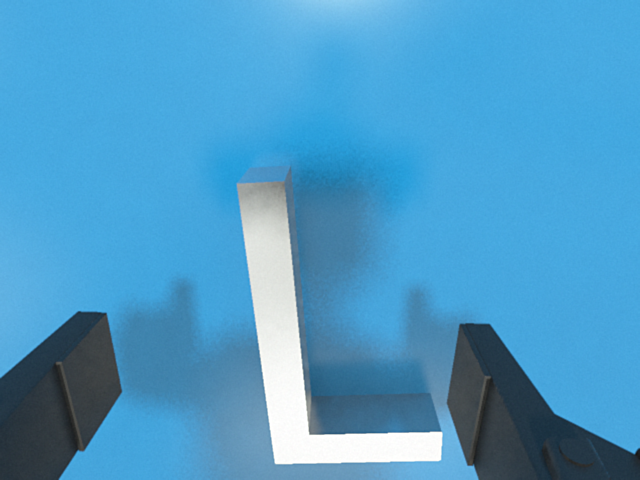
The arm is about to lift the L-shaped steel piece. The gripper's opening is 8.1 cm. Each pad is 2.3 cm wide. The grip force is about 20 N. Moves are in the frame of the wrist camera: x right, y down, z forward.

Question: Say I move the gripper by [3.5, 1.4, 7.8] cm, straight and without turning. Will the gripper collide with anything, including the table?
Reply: Yes
